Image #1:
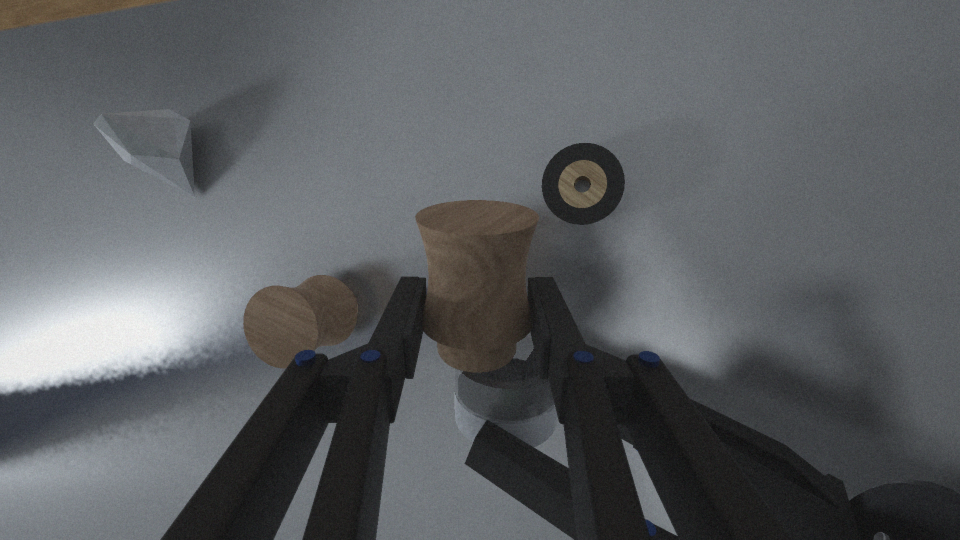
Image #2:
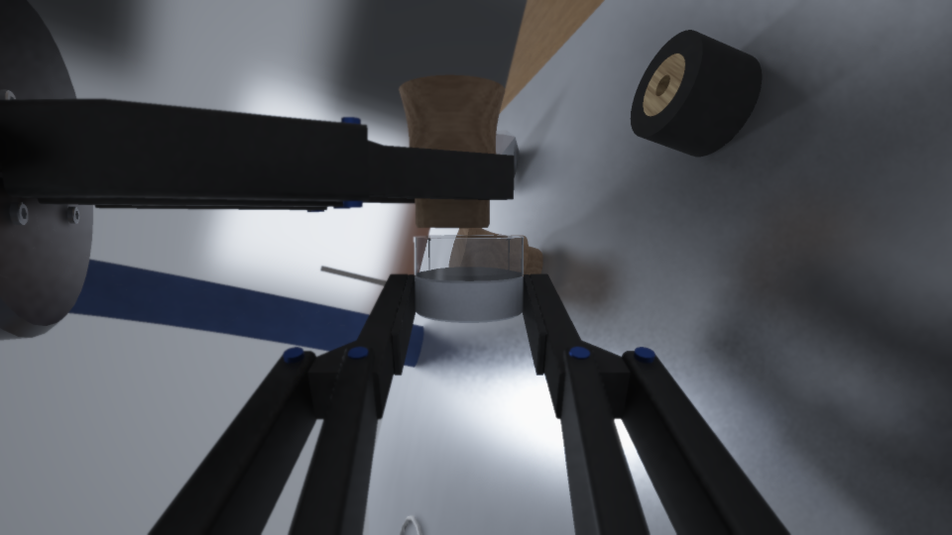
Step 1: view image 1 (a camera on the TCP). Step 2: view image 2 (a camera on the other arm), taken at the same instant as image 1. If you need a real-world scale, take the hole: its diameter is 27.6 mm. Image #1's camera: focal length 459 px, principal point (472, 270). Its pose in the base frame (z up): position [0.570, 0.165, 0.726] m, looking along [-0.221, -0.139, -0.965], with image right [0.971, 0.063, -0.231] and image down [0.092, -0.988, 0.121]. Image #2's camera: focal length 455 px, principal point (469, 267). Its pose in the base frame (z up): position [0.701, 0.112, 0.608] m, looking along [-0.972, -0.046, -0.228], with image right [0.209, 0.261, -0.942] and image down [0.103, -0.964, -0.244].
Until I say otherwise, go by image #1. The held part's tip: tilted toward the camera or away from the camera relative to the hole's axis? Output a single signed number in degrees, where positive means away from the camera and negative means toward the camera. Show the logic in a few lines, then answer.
If it were straight, the held part would be seen about 57° from end-on
It's seen about 57° from end-on
Its back end leans 57 - 57 = 0°
=> 0

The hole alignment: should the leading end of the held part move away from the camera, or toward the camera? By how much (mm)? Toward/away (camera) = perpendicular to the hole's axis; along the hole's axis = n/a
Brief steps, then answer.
Image #1: tip at (476, 350), hole at (507, 355)
Image #2: tip at (452, 227), hole at (469, 236)
Let g be the gap along the axis, d the offset away from image #1's camera, and s the offset to the right in image #1
s ≈ -10.5 mm
In image #1 it looks 1.2 mm out along the axis: 0.83 g + 0.55 d + 0.02 s = 1.2
In image #2 it looks -5.8 mm across the axis (right is positive): 0.92 d + 0.39 s = -5.8
Solving: g = 2.9 mm, d = -1.9 mm
=> Away, 1.9 mm

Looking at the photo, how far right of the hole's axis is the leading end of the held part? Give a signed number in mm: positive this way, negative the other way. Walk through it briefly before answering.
Tip at (476, 350), hole at (507, 355)
Gap along the axis ≈ 2.9 mm
Pushed straight in, it lands at (476, 357)
Its miss has a component of 30.8 px left
Scale that way ≈ 2.93 px/mm
Offset = 30.8 / 2.93 = 10.5 mm
=> -10.5

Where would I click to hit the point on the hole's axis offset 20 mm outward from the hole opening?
(509, 303)

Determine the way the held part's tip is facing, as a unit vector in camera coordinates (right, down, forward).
[0.00, 0.92, 0.39]

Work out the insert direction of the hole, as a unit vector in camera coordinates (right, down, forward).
[0.00, 0.92, 0.39]

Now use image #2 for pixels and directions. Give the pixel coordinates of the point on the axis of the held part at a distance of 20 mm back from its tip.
(452, 170)

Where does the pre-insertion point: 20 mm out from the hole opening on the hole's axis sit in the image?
(469, 176)

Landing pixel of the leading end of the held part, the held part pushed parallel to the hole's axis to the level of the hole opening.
(452, 235)

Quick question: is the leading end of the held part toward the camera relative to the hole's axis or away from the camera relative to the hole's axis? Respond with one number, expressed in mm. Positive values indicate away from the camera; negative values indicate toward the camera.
9.1

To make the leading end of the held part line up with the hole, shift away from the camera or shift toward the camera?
Toward
